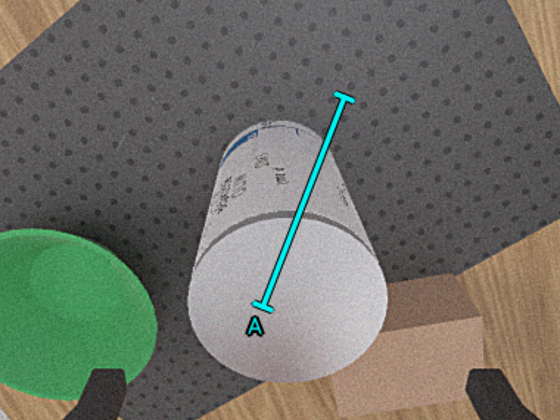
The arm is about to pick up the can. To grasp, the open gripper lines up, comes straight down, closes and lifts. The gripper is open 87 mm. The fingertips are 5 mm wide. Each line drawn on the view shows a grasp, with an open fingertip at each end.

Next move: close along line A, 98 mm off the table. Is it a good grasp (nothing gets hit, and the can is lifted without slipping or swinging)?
No.
